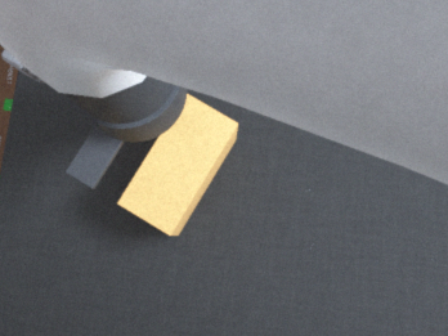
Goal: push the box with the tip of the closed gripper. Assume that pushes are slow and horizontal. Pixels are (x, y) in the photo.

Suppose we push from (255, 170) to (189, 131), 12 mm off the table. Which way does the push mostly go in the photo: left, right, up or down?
left

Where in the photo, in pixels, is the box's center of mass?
(182, 168)

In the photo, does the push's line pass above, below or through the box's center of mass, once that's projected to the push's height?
Above it

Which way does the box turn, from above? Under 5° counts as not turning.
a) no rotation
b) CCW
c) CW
b
